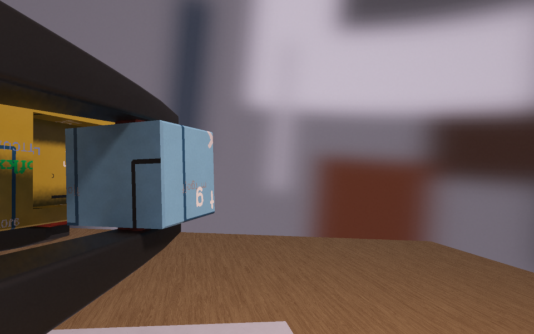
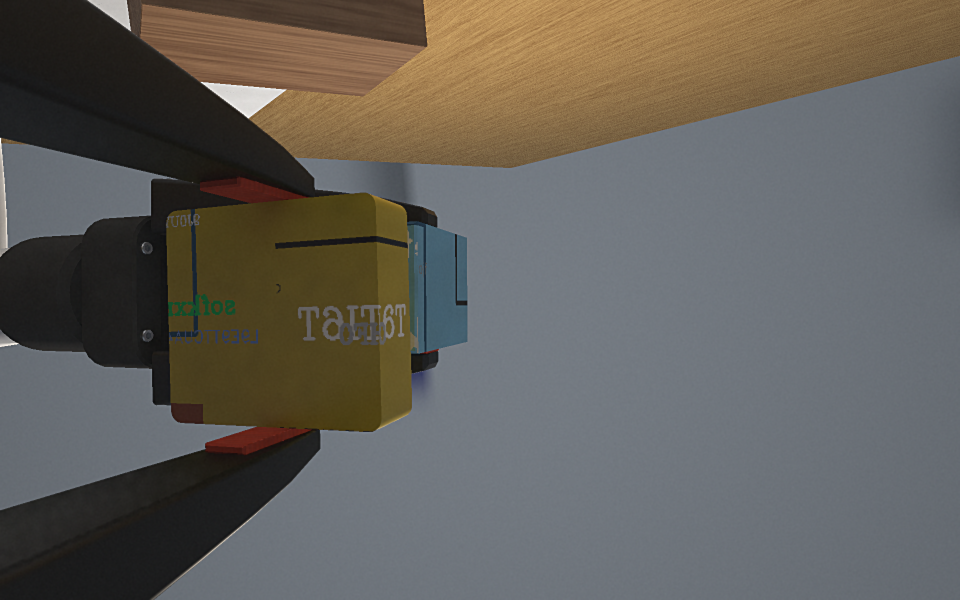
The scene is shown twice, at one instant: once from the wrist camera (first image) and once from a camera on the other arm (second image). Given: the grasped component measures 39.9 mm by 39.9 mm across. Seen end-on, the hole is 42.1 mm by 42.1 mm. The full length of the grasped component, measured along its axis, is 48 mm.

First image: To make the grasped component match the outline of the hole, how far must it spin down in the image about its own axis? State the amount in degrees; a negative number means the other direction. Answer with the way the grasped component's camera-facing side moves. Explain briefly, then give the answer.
Across its leading end, its midline runs from (103, 135) to (105, 215)
Matched to the hole, that would run from (104, 135) to (104, 216)
So it's rolled about 1° down in the image
So: -1

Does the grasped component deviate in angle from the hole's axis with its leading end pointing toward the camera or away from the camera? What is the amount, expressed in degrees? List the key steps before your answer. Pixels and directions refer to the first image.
If it were straight, the grasped component would be seen about 44° from end-on
It's seen about 44° from end-on
Its rear end leans 44 - 44 = 0°
So: 0 deg

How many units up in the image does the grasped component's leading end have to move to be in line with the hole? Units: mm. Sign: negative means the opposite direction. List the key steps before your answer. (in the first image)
Leading end at (104, 175), hole at (77, 162)
Gap along the axis ≈ 17.6 mm
Pushed straight in, it lands at (76, 176)
Its miss has a component of 14.0 px down in the image
Scale that way ≈ 2.02 px/mm
Offset = 14.0 / 2.02 = 6.9 mm
So: +6.9
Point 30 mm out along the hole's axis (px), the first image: (125, 160)
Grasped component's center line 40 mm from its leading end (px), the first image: (176, 173)
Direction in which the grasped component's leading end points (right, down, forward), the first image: [-0.95, 0.03, 0.31]
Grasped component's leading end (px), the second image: (357, 288)
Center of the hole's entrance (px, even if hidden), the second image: (327, 312)
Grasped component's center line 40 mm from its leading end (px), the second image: (411, 290)
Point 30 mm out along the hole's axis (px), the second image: (378, 309)
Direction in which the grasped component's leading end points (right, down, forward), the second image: [-0.30, 0.00, -0.95]
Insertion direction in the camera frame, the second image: [-0.30, 0.00, -0.95]
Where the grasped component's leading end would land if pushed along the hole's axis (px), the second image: (325, 287)
